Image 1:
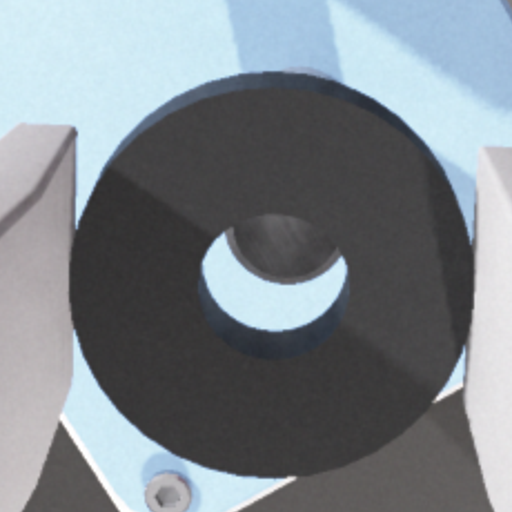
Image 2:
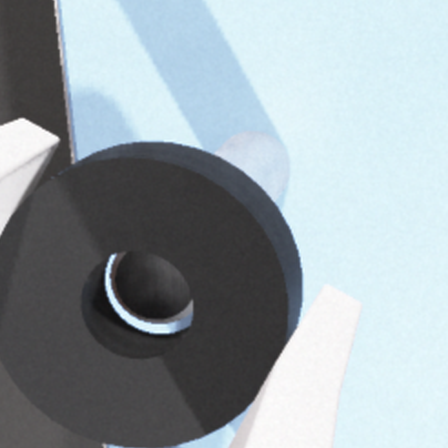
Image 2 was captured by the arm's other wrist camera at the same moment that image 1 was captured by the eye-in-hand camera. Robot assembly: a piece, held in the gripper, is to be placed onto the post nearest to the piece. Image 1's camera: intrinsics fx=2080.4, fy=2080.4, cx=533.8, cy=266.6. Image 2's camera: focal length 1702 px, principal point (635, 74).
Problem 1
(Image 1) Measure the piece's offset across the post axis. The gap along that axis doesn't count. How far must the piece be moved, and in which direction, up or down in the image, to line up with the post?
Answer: 2 mm up

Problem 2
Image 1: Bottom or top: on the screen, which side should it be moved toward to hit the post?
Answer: top

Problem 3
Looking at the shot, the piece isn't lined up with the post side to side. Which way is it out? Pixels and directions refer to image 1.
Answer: Left
